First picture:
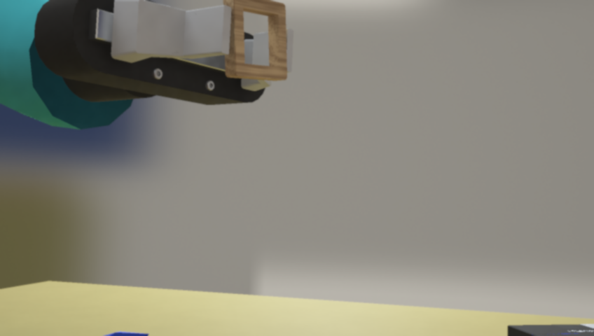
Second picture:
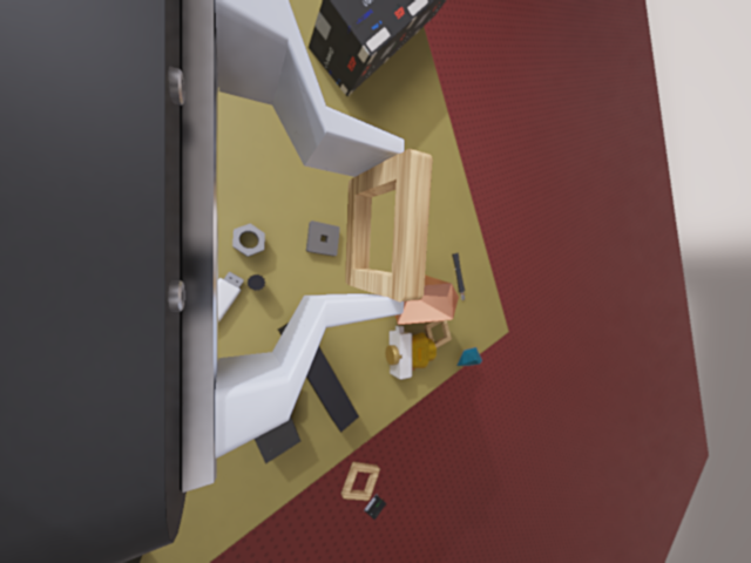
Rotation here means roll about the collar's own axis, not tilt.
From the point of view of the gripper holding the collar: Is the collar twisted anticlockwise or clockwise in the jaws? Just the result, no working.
clockwise
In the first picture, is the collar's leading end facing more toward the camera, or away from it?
toward
